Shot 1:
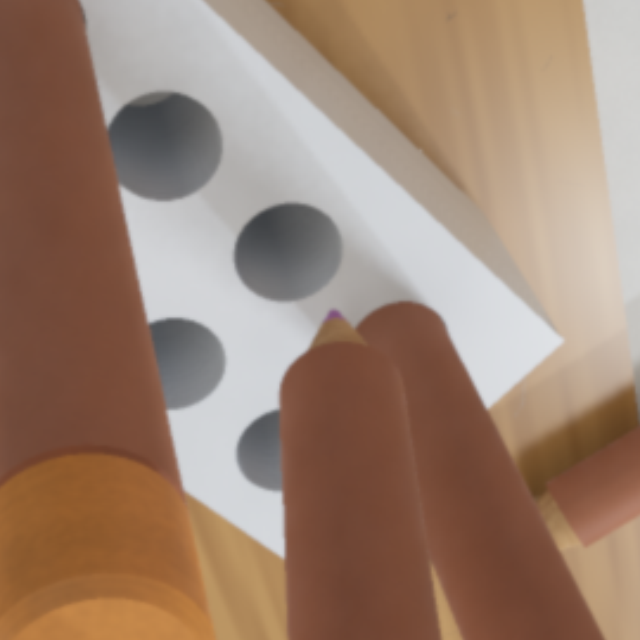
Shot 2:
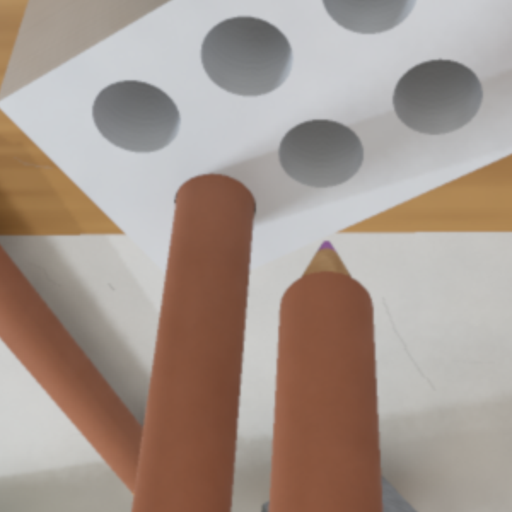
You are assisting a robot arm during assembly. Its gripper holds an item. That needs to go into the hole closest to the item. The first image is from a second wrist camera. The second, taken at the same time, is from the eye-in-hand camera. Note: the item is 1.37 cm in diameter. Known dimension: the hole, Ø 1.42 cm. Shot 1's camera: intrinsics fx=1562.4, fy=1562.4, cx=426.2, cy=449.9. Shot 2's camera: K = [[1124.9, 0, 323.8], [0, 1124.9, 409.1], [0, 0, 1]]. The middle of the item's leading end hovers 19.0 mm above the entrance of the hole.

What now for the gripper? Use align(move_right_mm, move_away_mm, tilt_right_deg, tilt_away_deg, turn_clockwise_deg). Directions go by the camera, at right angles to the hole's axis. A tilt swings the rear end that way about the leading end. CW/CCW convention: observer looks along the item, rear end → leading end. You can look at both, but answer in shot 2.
align(-1.2, -2.3, 0, 9, 0)
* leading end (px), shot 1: (334, 314)
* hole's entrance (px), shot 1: (288, 253)
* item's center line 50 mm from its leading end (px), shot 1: (360, 595)
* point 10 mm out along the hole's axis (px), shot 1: (303, 290)
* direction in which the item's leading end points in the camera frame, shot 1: [-0.10, -0.59, 0.80]
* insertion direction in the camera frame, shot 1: [-0.25, -0.56, 0.79]
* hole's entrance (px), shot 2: (321, 154)
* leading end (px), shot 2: (326, 243)
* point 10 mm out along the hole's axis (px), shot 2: (320, 194)
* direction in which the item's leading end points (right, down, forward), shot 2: [0.00, -0.68, 0.73]
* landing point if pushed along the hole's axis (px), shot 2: (328, 165)
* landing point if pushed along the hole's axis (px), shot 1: (304, 240)
